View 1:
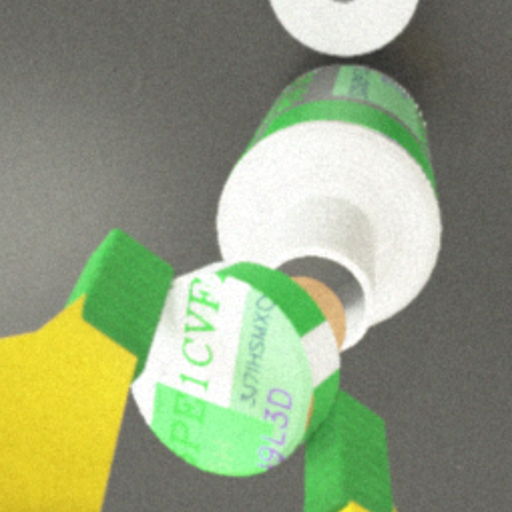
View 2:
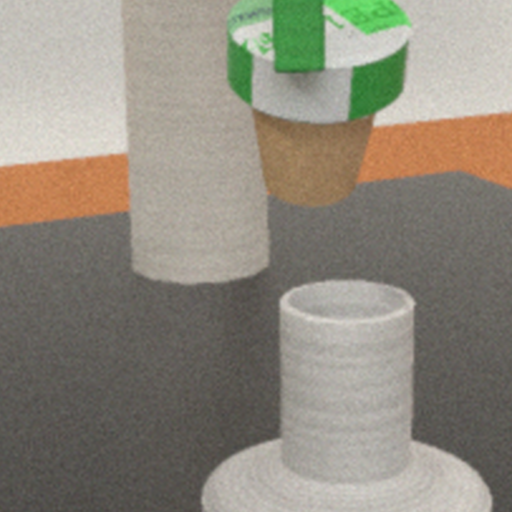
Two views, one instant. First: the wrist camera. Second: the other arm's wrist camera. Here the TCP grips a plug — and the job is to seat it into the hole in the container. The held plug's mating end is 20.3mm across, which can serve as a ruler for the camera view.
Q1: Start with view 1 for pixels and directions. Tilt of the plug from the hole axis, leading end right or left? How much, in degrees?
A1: 19° right

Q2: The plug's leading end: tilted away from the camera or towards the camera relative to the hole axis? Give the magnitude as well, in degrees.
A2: 8° away

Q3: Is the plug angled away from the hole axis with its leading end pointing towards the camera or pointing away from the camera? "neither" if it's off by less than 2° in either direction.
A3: Away

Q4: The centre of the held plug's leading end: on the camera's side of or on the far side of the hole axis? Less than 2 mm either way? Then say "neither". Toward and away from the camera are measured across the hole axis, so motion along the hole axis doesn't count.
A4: Camera's side

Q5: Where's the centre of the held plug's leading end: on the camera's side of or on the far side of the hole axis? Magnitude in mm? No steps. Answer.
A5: 8 mm to the camera's side
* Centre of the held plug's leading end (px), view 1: [302, 322]
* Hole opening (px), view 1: [313, 304]
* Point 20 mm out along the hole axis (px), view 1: [301, 356]
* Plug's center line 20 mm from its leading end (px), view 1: [246, 358]
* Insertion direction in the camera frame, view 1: [0.19, -0.40, 0.90]
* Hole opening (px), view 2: [346, 299]
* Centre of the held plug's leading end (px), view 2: [309, 179]
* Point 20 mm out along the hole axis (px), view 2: [347, 188]
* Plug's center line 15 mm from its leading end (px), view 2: [314, 101]
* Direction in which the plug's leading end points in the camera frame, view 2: [-0.01, 0.78, 0.63]
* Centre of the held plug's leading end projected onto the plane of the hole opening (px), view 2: [310, 308]
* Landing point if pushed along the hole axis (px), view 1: [315, 266]
